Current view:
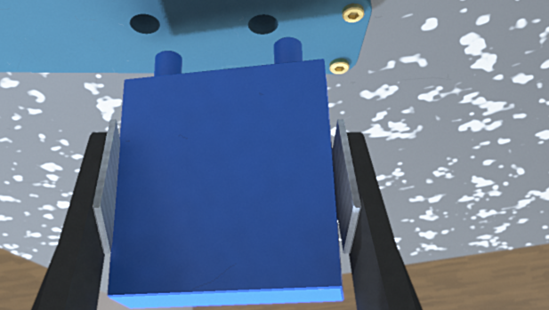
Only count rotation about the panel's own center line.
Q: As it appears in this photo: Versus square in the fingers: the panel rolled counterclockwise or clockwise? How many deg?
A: Counterclockwise, 11°

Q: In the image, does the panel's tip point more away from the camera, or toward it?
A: Away
